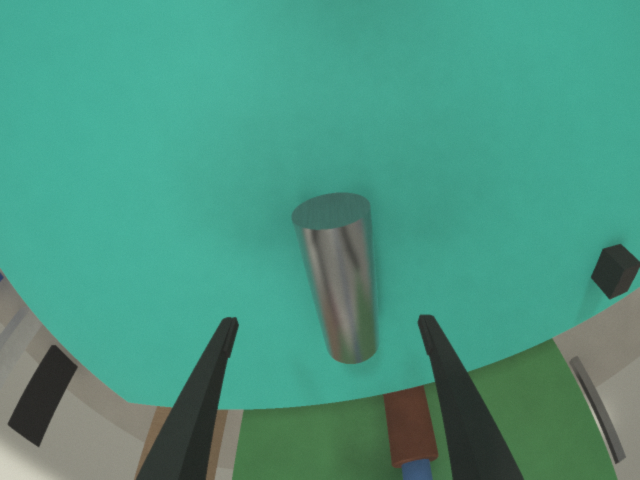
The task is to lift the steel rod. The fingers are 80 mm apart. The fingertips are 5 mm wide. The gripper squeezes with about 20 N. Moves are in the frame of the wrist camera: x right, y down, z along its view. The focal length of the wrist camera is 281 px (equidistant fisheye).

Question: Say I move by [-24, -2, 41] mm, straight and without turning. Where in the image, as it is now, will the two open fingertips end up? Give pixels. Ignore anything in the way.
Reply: [218, 297] and [353, 298]

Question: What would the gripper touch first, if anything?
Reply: The steel rod

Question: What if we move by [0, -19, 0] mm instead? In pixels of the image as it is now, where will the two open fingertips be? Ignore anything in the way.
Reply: [236, 279] and [420, 276]

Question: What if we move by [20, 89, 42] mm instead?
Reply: [295, 425] and [412, 419]

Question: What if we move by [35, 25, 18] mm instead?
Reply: [318, 358] and [462, 348]
